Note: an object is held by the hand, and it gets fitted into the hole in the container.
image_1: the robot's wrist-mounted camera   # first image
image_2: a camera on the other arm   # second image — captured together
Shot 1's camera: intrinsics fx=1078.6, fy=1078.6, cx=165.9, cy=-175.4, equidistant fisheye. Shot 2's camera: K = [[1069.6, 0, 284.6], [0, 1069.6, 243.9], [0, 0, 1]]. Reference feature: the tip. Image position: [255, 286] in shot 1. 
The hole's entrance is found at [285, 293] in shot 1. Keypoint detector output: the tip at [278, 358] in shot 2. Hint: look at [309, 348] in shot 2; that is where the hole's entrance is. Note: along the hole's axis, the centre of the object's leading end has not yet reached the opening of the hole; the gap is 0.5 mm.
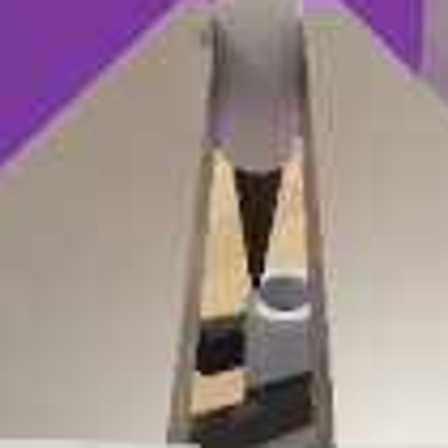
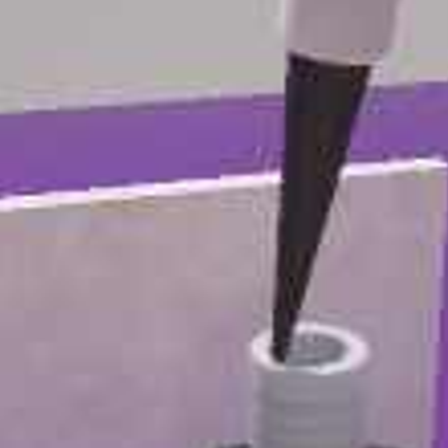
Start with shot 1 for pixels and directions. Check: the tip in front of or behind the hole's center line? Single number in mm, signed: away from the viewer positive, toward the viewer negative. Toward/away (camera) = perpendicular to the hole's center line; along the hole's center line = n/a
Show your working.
Shot 1: tip at [255, 286], hole at [285, 293]
Shot 2: tip at [278, 358], hole at [309, 348]
Let g be the gap along the axis, d the offset away from shot 1's camera, and s the offset to the right in shot 1
s ≈ -4.8 mm
In shot 1 it looks 1.0 mm out along the axis: 0.71 g + 0.71 d + 0.01 s = 1.0
In shot 2 it looks -3.3 mm across the axis (right is positive): -0.87 d + 0.5 s = -3.3
Solving: g = 0.4 mm, d = 1.0 mm
Final answer: 1.0
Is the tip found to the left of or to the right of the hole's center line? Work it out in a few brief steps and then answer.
Tip at [255, 286], hole at [285, 293]
Gap along the axis ≈ 0.5 mm
Pushed straight in, it lands at [255, 288]
Its miss has a component of 29.7 px to the left
Scale that way ≈ 6.16 px/mm
Offset = 29.7 / 6.16 = 4.8 mm
Final answer: Left
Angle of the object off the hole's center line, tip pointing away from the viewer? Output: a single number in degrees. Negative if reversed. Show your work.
Tip at [255, 286]
50 mm back along its center line: [259, 64]
If it were straight, that would be at [259, 26]
The difference has a component of 33.2 px toward the viewer
At about 3.88 px/mm, that's 33.2 / 3.88 = 8.6 mm
Its rear end leans asin(8.6 / 50) = 10° that way, so its tip points away from the viewer
Final answer: 10
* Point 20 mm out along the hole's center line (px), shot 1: [289, 201]
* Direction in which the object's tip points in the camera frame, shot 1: [0.05, 0.87, 0.50]
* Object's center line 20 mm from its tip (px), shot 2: [308, 184]
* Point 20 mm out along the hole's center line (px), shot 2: [311, 172]
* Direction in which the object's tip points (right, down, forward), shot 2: [-0.15, 0.90, 0.41]
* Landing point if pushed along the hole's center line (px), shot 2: [278, 362]
